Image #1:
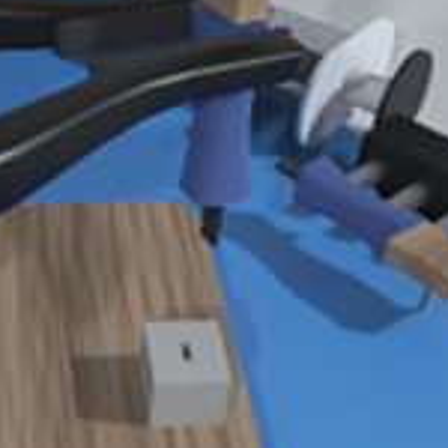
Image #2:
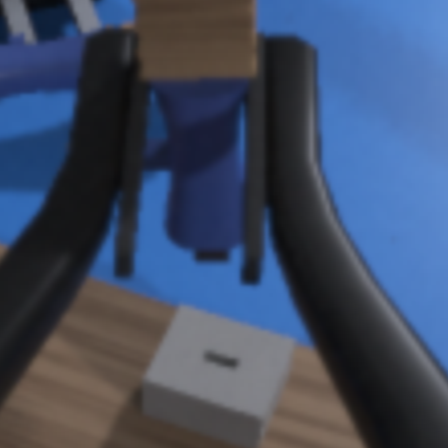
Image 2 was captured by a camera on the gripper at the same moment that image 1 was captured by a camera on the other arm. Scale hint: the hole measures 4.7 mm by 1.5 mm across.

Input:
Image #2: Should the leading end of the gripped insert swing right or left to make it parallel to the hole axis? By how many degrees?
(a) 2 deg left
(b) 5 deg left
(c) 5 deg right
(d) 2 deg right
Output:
b
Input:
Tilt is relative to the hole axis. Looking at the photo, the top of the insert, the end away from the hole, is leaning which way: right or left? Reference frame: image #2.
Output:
left
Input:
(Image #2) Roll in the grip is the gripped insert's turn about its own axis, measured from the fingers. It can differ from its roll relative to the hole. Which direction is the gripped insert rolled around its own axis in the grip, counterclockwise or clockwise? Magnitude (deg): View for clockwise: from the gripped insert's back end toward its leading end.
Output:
Hard to tell from this view: somewhere between 22 deg clockwise and 9 deg counterclockwise. I'd look again from closer, or from another side.
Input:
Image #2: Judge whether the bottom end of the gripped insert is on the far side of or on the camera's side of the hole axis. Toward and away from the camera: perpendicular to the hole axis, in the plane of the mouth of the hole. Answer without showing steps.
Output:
Far side
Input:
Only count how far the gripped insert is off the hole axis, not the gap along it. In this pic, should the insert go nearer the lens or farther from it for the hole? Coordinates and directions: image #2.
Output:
Nearer
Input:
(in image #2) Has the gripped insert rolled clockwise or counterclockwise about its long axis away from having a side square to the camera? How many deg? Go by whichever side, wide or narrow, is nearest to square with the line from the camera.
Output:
Hard to tell from this view: probably between 13 deg clockwise and 22 deg counterclockwise. I'd look again from closer, or from another side.
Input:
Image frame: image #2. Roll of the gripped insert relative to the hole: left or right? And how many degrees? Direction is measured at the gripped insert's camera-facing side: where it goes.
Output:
Can't tell exactly from this view: probably between 5 deg left and 26 deg right. I'd look again from closer, or from another side.
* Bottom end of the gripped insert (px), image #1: [209, 241]
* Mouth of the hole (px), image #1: [186, 351]
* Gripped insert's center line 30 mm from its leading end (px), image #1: [227, 51]
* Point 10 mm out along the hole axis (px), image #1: [193, 305]
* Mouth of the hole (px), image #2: [221, 359]
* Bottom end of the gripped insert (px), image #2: [212, 259]
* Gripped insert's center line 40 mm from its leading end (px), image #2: [197, 32]
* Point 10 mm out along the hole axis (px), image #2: [225, 321]
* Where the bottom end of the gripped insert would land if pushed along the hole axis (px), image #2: [205, 342]
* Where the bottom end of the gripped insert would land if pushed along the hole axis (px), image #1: [194, 340]
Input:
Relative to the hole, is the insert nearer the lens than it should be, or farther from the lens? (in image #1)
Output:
Farther
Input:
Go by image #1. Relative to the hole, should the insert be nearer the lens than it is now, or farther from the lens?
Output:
Nearer
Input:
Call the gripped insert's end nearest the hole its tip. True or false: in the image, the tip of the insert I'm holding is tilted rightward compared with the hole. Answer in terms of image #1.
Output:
True
